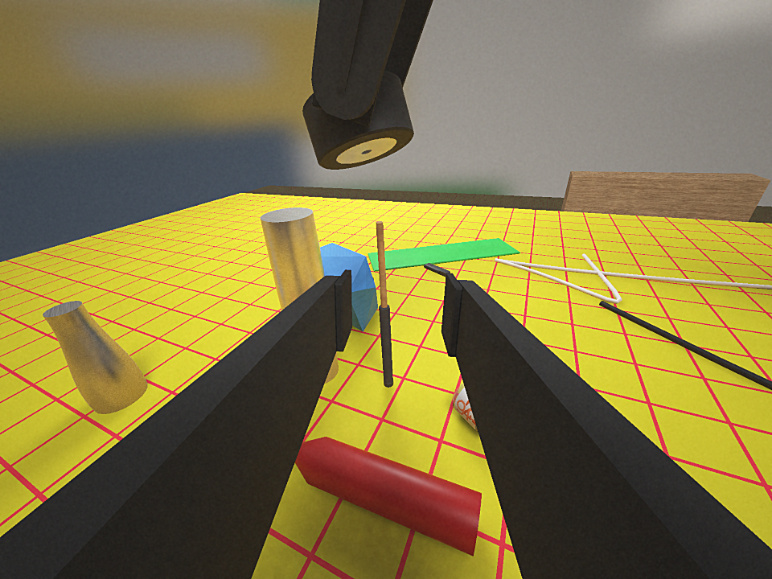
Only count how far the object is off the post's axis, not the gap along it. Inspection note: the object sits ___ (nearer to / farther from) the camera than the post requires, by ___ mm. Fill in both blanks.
Nearer to, 7 mm
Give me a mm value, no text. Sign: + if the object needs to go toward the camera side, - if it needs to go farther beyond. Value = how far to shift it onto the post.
-7
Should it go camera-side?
No.
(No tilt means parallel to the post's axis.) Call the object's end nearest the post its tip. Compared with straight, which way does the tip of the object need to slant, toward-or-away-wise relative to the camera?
Away from the camera
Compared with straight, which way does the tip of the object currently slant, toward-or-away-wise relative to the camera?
Toward the camera
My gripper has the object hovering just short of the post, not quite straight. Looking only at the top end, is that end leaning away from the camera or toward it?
Away from the camera.
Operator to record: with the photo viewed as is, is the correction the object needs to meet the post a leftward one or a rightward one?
Rightward
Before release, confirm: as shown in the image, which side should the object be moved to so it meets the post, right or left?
Right
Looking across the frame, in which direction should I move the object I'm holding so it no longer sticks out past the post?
To the right.
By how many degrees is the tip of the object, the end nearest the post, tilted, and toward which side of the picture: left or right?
12.9° to the right
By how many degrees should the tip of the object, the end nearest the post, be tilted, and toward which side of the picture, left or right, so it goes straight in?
12.9° to the left
